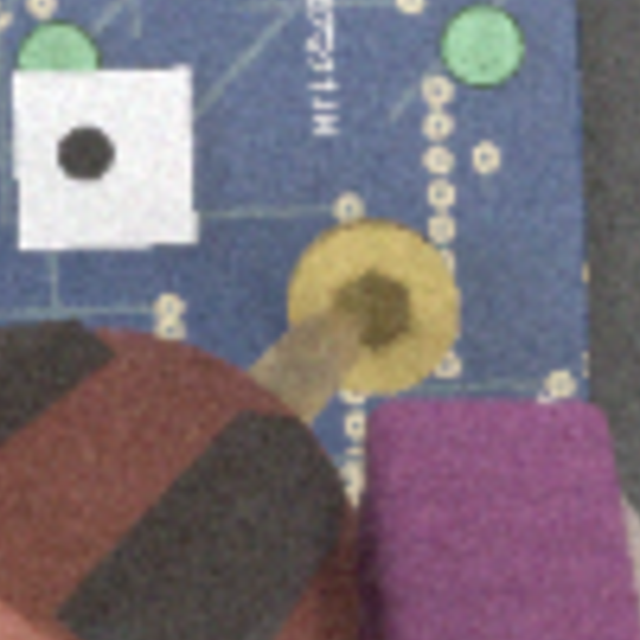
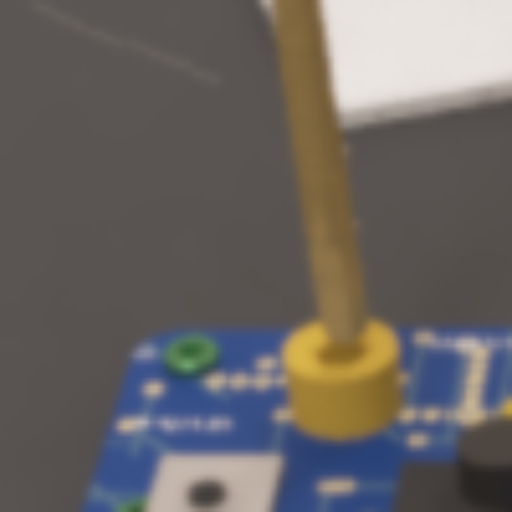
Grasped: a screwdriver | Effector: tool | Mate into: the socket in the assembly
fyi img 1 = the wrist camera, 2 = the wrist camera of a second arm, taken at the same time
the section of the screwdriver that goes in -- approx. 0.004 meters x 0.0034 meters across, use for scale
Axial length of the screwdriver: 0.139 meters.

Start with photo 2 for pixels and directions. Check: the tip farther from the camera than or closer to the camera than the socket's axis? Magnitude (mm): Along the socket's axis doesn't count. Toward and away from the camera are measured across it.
2.6 mm closer
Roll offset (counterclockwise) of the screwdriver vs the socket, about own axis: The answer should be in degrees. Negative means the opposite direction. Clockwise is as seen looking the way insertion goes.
-3
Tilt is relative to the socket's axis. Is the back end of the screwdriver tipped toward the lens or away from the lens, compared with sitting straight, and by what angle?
Toward the lens, 6°
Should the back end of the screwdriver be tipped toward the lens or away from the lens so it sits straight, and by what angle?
Away from the lens, 6°
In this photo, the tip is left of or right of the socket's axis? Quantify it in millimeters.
0.6 mm right
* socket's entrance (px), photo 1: (373, 310)
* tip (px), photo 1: (331, 337)
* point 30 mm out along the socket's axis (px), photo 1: (388, 373)
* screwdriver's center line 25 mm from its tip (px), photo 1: (283, 392)
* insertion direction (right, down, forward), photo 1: [0.01, -0.11, 0.99]
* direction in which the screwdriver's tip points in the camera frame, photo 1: [0.12, -0.12, 0.99]
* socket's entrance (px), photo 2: (340, 349)
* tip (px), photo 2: (345, 332)
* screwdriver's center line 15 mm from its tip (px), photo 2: (323, 183)
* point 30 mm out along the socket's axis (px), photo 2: (302, 24)
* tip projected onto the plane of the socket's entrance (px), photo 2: (349, 365)
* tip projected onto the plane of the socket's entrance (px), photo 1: (331, 331)
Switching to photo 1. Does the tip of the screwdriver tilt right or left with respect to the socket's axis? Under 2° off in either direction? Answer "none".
right
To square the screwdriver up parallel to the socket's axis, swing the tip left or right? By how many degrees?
6° left
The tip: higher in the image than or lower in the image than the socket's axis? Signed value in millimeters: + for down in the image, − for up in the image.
1.2
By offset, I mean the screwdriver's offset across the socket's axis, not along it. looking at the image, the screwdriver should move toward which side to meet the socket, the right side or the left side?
the right side
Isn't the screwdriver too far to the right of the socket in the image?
No
